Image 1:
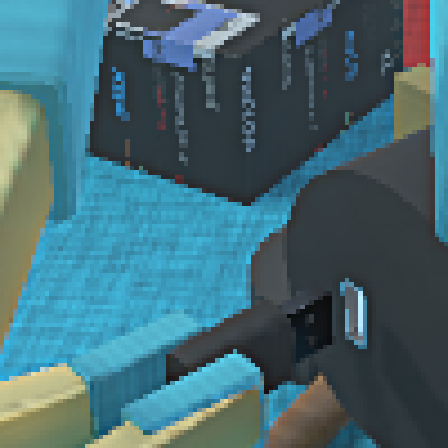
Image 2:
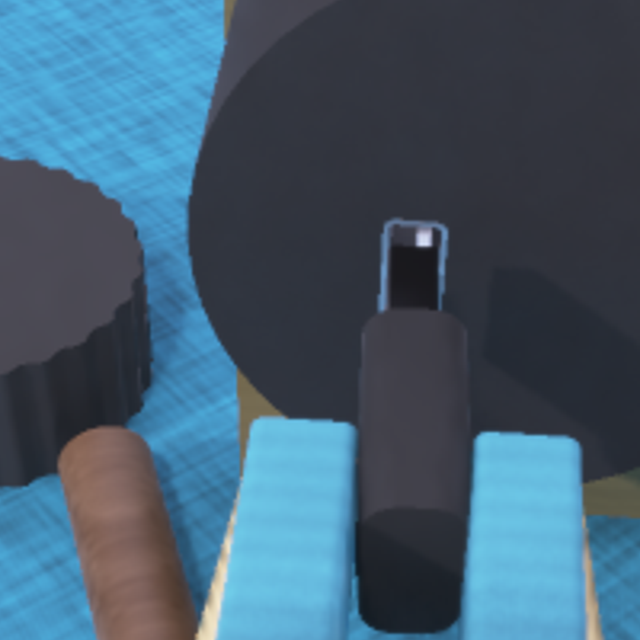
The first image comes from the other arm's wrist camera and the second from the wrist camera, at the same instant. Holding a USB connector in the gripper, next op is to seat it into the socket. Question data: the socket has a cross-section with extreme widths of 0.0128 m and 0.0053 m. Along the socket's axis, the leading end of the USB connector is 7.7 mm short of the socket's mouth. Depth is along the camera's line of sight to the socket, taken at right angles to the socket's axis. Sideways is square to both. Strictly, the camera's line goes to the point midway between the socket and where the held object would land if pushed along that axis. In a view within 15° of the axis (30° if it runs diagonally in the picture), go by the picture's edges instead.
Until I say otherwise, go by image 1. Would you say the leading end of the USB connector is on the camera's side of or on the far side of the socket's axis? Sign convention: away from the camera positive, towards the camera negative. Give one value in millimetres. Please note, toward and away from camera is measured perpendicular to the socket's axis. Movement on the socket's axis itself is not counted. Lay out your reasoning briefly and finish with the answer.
Image 1: tip at (324,313), socket at (354,313)
Image 2: tip at (412,295), socket at (412,277)
Let g be the gap along the axis, d the offset away from image 1's camera, and s the offset downward in image 1
s ≈ -2.7 mm
In image 1 it looks 5.2 mm out along the axis: 0.86 g + 0.52 d = 5.2
In image 2 it looks 0.1 mm across the axis (right is positive): -0.74 d + 0.67 s = 0.1
Solving: g = 7.6 mm, d = -2.6 mm
So: -2.6
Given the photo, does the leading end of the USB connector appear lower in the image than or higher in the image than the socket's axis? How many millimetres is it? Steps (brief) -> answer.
Tip at (324,313), socket at (354,313)
Gap along the axis ≈ 7.7 mm
Pushed straight in, it lands at (354,298)
Its miss has a component of 13.8 px up in the image
Scale that way ≈ 5.05 px/mm
Offset = 13.8 / 5.05 = 2.7 mm
So: 2.7 mm higher
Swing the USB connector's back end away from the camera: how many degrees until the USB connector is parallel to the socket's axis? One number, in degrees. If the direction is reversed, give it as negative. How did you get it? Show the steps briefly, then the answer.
Tip at (324,313)
10 mm back along its center line: (286,334)
If it were straight, that would be at (285,333)
The difference has a component of 0.8 px towards the camera
At about 2.48 px/mm, that's 0.8 / 2.48 = 0.3 mm
Its back end leans asin(0.3 / 10) = 2° that way, so its tip points away from the camera
So: 2
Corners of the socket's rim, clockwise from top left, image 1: (345,281), (362,293), (363,345), (347,334)
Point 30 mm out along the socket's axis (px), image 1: (234,374)
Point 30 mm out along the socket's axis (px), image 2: (396,486)
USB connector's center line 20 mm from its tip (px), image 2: (411,438)
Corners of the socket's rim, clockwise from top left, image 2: (389,223), (442,227), (433,328), (383,325)
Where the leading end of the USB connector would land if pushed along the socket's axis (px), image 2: (415,247)
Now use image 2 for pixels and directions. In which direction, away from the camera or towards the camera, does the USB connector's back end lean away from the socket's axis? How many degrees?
0°
